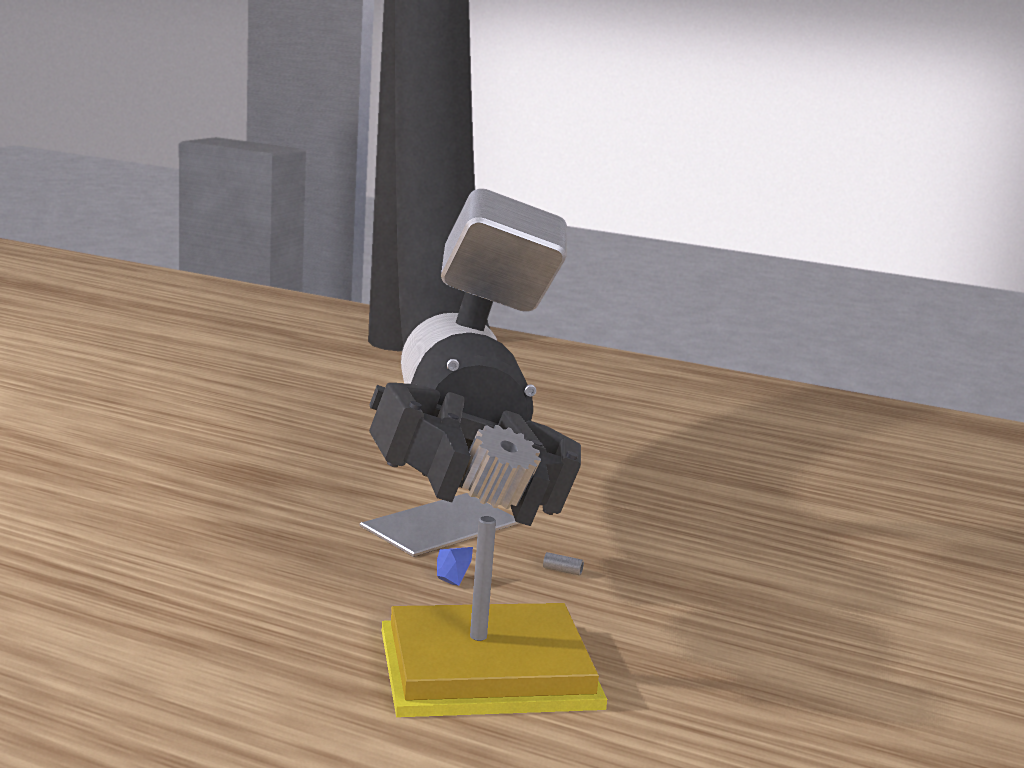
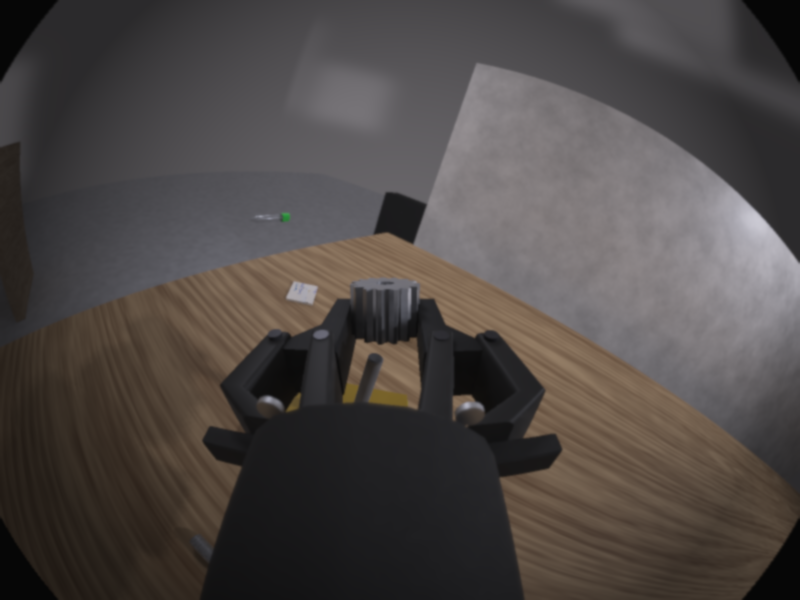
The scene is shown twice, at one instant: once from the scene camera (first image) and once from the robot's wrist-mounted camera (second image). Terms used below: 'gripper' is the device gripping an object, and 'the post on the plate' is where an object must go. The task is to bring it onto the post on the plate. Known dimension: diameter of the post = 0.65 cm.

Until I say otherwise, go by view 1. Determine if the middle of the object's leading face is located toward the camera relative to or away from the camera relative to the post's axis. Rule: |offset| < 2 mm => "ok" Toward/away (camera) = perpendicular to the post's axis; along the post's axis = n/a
ok
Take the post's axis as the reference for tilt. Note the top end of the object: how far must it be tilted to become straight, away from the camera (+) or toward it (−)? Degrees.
13°
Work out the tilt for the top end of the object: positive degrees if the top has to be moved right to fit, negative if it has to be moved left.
-18°
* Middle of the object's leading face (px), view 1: (489, 486)
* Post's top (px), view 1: (487, 519)
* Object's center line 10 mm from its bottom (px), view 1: (499, 465)
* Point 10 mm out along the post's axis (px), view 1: (489, 494)
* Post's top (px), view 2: (376, 357)
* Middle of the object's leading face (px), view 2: (384, 332)
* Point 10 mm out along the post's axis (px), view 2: (382, 338)
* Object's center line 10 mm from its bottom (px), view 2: (384, 306)
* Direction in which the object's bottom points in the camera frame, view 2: [-0.02, 0.97, 0.24]
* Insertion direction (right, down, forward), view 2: [-0.29, 0.84, 0.46]
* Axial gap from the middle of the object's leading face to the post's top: 13.1 mm
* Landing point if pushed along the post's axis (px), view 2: (376, 357)
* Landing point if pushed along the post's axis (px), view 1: (487, 519)
